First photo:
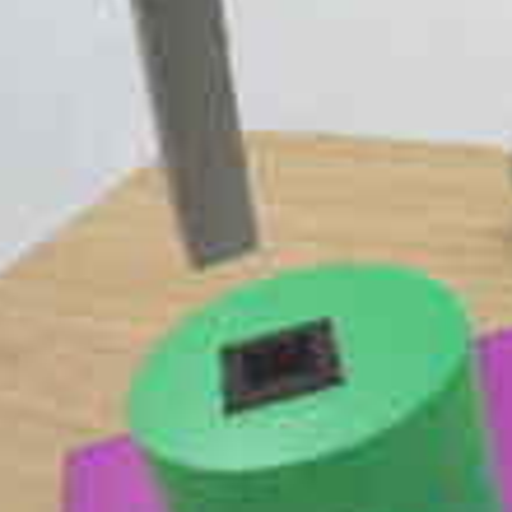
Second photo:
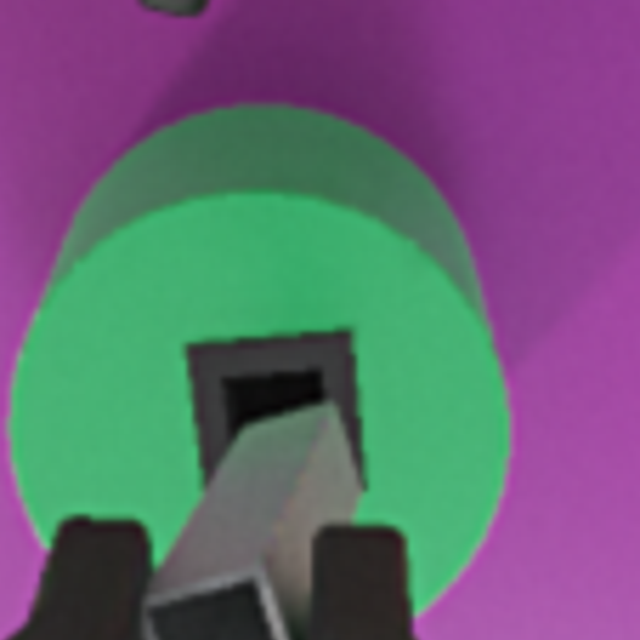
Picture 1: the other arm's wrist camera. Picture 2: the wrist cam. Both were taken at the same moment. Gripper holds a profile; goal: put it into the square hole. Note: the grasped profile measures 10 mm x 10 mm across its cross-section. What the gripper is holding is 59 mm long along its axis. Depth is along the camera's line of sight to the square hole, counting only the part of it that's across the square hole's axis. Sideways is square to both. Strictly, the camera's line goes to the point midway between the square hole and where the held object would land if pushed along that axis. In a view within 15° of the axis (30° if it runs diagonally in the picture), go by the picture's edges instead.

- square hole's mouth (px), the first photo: [277, 360]
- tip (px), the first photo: [218, 242]
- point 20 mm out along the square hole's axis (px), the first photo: [246, 249]
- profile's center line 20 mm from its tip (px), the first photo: [195, 122]
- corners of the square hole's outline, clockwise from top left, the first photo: [241, 351], [309, 332], [316, 369], [245, 389]
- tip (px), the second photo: [301, 462]
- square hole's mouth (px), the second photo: [277, 421]
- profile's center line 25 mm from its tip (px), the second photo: [273, 526]
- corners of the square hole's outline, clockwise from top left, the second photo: [221, 377], [322, 368], [331, 464], [232, 472]
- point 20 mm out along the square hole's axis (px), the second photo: [274, 489]
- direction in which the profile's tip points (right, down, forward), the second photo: [0.06, -0.34, 0.94]
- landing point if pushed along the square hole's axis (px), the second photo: [302, 381]
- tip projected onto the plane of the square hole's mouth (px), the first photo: [259, 380]
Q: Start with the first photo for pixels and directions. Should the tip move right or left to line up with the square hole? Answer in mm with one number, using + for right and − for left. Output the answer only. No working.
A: 3.7
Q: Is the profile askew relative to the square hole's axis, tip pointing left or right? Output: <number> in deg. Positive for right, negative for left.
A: -4
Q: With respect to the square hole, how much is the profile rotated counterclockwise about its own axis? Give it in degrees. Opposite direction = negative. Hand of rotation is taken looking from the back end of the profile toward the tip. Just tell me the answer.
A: 13
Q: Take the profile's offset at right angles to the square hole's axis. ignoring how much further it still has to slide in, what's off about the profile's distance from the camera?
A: it's too close
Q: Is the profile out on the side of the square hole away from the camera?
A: No
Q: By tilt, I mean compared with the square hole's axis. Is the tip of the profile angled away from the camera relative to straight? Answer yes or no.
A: yes
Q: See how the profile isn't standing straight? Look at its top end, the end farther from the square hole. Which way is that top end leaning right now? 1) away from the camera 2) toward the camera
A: 2
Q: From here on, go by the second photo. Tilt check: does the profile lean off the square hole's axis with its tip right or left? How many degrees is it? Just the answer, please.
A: right, 6°
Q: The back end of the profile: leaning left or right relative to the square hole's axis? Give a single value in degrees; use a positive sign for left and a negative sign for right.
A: 6
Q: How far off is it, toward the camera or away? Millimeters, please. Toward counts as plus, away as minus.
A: +4.7 mm
